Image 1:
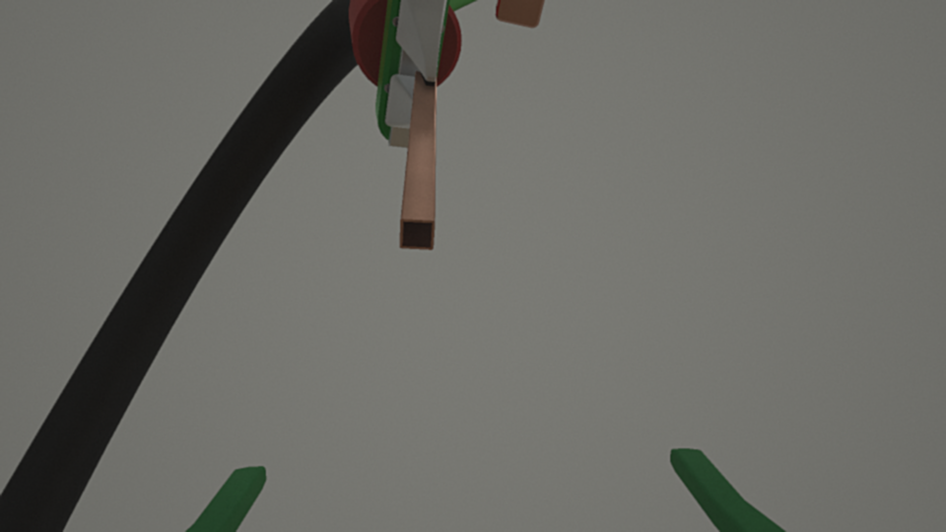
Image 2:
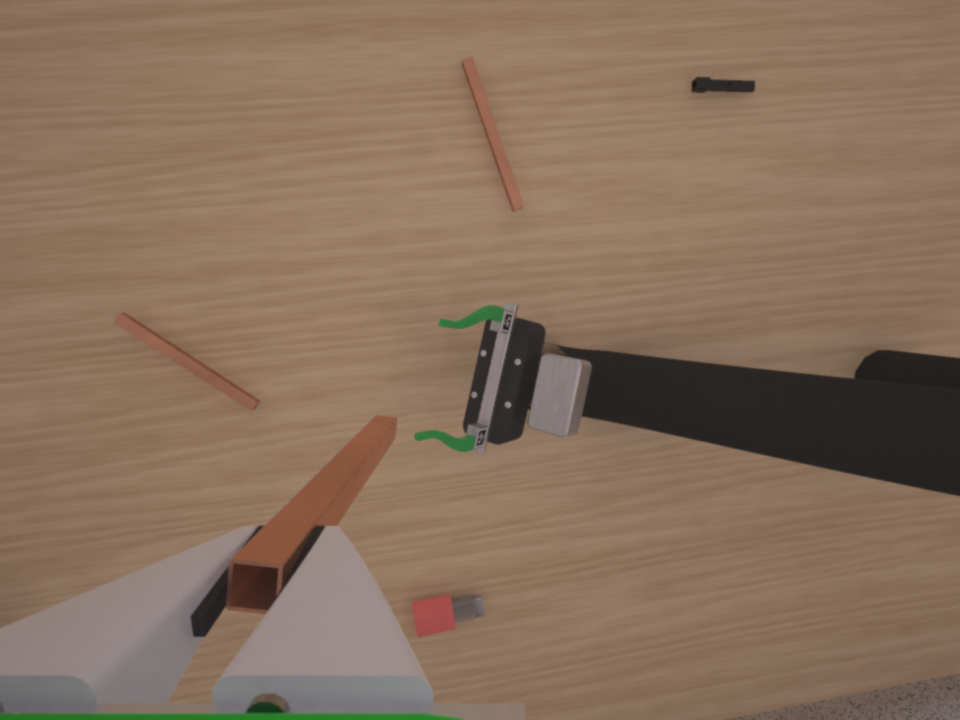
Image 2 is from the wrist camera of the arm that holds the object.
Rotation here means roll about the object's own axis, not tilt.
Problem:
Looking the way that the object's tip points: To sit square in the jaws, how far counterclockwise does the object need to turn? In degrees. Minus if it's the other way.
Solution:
6

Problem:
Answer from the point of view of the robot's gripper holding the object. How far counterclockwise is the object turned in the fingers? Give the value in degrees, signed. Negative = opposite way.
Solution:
-6
